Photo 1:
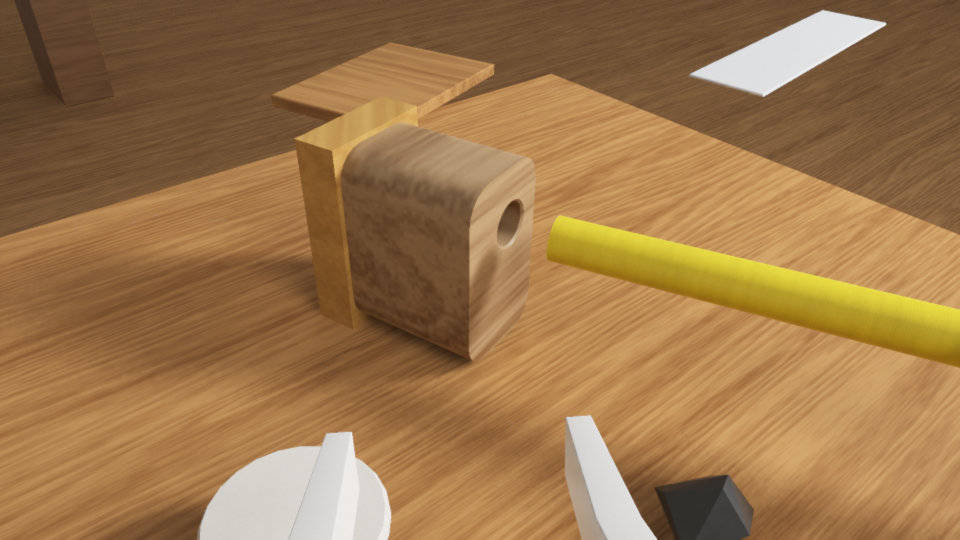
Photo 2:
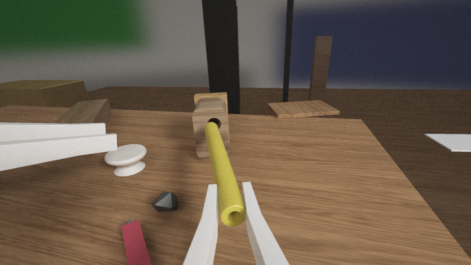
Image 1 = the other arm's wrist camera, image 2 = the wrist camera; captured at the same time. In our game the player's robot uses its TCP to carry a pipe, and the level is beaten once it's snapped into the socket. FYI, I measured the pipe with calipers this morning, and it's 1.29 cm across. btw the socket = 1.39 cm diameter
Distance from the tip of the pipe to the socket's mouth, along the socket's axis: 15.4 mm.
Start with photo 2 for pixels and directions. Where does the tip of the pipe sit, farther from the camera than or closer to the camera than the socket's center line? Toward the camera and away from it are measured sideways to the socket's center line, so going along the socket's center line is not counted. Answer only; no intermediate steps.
Closer
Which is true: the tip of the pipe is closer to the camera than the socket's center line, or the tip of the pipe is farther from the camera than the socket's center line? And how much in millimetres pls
Closer, 1.4 mm
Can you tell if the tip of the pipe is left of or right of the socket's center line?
Left
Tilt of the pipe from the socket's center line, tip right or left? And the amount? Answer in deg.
Left, 7°
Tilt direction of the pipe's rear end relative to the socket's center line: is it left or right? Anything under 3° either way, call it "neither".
Right
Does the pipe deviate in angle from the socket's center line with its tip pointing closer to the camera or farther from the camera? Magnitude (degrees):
Farther, 2°
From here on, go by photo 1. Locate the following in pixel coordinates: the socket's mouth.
x=510, y=224
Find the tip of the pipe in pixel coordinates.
x=554, y=238
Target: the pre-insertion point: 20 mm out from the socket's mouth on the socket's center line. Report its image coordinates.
x=573, y=245
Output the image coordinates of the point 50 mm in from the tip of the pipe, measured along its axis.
x=742, y=285
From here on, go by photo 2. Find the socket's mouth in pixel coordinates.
x=214, y=124
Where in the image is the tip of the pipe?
x=211, y=128
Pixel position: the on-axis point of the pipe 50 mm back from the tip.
x=217, y=151
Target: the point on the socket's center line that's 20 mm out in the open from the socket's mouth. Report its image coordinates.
x=213, y=131
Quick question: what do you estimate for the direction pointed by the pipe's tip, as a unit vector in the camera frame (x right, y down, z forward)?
[-0.19, -0.39, 0.90]
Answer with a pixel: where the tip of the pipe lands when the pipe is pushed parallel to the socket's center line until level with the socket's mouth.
x=211, y=123
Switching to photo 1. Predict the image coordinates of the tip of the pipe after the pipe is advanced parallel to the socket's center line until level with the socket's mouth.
x=506, y=222
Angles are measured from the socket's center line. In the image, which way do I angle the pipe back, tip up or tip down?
Tip up
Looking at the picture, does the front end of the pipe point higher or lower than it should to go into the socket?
lower
